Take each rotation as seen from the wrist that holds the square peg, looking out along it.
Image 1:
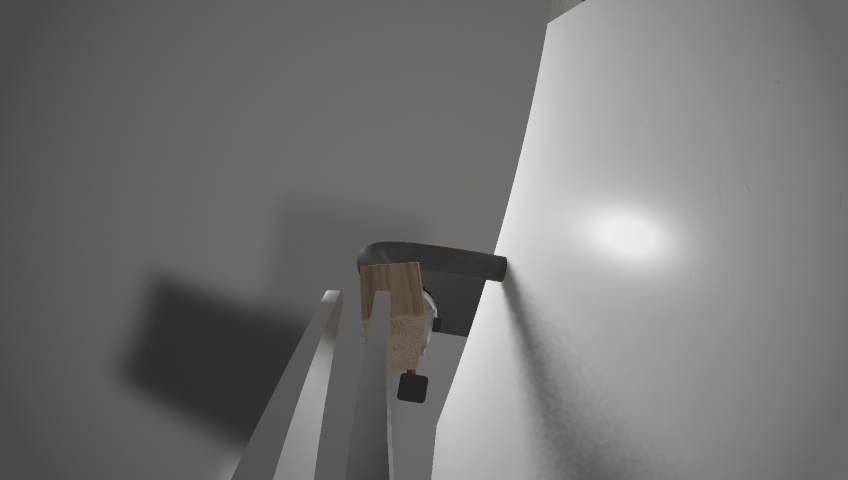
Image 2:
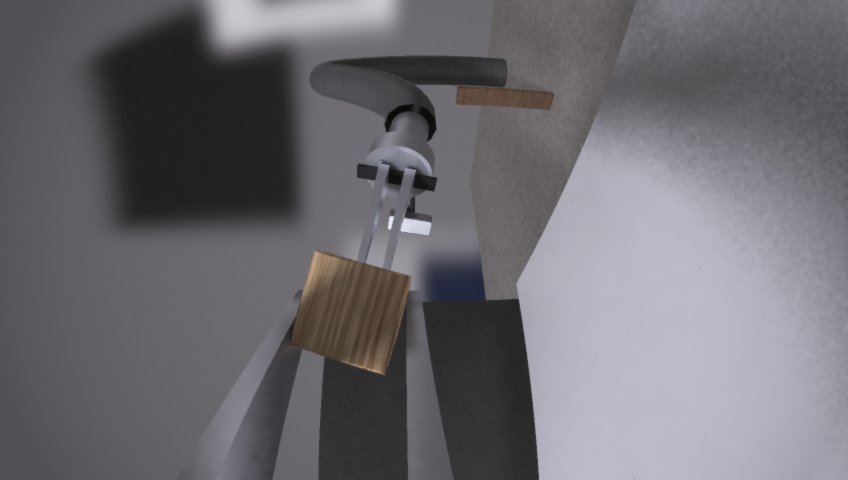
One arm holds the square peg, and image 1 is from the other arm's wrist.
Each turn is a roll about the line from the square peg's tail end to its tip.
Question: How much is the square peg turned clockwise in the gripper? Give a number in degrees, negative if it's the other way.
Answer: 16.0
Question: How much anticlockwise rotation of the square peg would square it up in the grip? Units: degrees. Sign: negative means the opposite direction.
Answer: 16.0
